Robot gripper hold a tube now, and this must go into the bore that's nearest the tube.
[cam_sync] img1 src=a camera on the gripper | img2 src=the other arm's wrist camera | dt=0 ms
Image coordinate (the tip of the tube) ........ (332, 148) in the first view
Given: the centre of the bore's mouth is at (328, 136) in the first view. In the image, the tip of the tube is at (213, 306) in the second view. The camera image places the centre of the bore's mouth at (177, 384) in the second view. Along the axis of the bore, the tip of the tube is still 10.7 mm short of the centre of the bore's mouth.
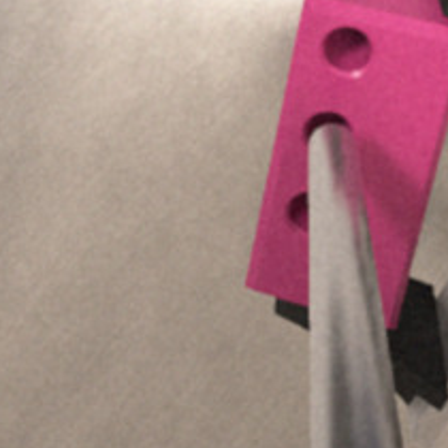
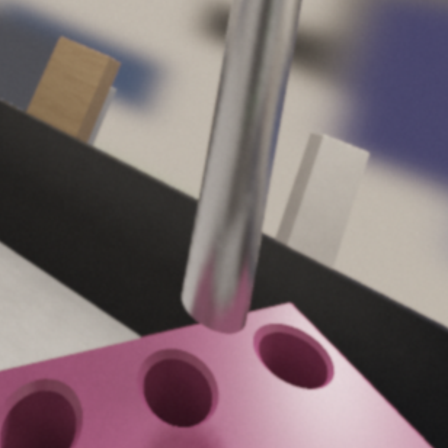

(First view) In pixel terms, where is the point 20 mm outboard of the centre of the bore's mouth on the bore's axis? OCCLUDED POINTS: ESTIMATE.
(323, 215)
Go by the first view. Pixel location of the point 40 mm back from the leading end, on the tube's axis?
(349, 349)
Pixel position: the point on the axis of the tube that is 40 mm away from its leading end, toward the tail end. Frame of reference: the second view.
(256, 54)
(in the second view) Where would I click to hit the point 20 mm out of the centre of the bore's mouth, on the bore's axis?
(176, 251)
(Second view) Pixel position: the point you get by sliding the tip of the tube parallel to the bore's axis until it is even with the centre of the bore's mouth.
(214, 375)
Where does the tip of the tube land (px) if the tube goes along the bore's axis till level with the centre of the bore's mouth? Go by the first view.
(335, 111)
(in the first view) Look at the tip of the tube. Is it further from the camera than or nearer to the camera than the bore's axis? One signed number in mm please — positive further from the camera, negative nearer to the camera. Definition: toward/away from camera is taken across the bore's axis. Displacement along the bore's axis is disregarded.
-6.1
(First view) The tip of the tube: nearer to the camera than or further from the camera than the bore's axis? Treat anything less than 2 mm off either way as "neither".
Nearer
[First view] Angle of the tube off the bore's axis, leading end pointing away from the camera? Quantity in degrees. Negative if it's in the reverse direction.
8
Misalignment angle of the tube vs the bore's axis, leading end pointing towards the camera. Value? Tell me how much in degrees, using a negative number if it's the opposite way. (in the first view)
-8
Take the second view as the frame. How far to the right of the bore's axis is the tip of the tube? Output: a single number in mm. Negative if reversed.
5.6
